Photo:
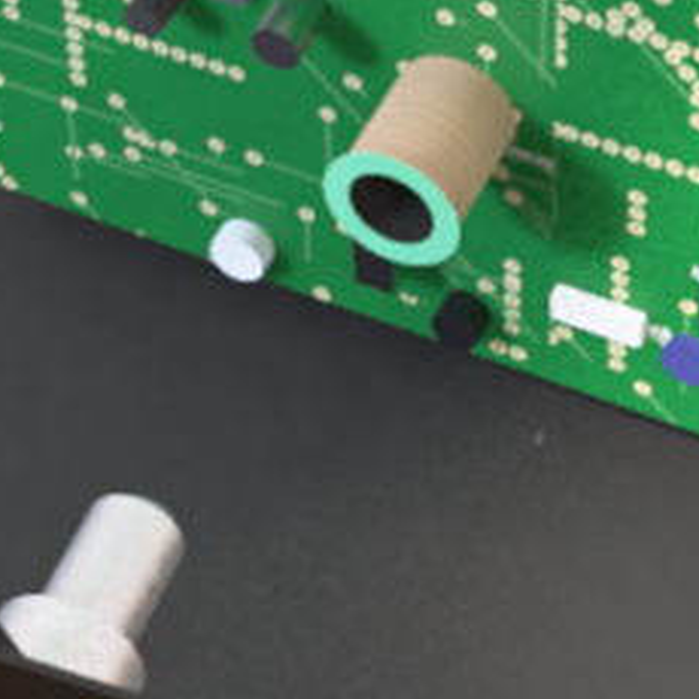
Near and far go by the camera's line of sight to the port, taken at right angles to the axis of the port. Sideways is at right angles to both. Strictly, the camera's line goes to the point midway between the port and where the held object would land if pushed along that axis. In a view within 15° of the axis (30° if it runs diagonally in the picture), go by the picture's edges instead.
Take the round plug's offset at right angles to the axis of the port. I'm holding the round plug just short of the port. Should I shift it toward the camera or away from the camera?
I should shift it away from the camera.

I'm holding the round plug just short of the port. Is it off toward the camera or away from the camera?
It's off toward the camera.

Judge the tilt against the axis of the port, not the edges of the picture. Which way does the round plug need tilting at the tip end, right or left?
Right

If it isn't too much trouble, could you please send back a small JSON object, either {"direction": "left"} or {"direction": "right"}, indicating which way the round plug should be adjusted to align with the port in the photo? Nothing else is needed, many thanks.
{"direction": "right"}
